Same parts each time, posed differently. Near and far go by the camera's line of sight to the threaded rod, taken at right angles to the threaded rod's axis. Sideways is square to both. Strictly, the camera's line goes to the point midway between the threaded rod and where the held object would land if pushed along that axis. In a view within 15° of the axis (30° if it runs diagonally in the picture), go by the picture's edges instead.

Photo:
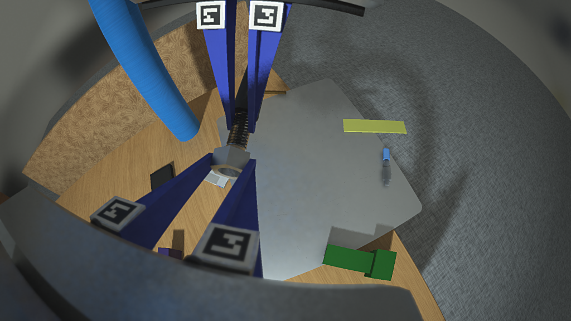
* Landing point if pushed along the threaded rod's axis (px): (235, 147)

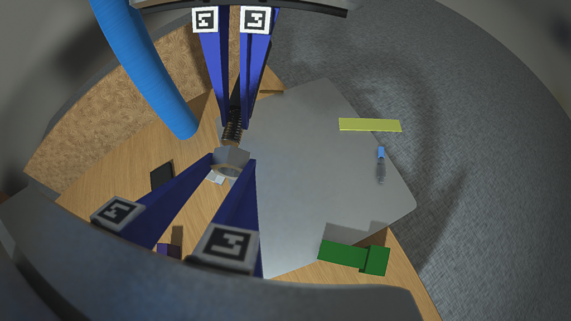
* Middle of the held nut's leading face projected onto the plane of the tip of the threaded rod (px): (237, 139)

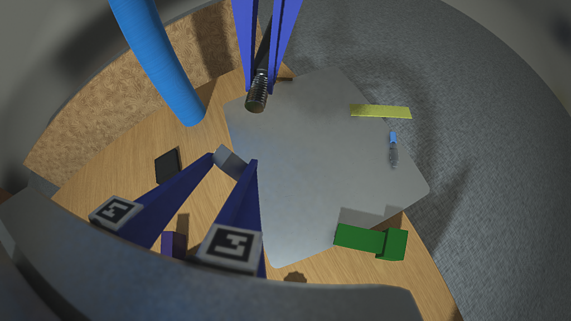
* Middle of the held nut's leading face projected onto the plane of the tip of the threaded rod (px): (248, 114)

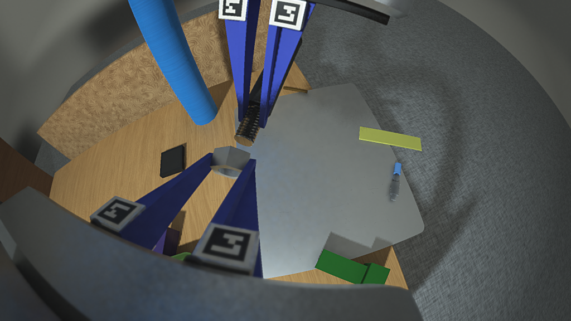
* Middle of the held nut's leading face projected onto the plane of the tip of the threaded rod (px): (240, 139)

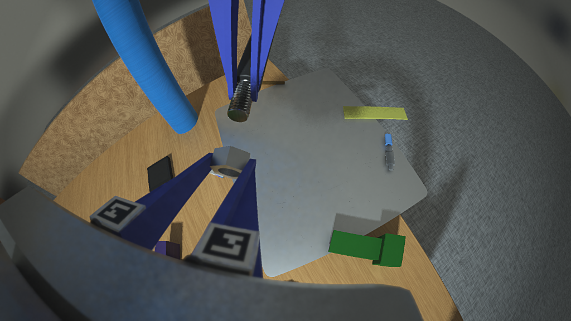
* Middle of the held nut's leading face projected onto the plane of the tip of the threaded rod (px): (240, 127)

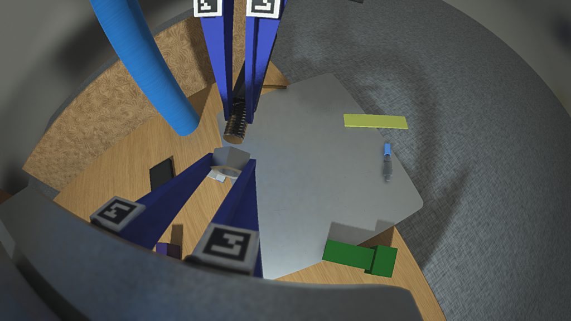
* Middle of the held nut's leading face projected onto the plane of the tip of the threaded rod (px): (237, 141)
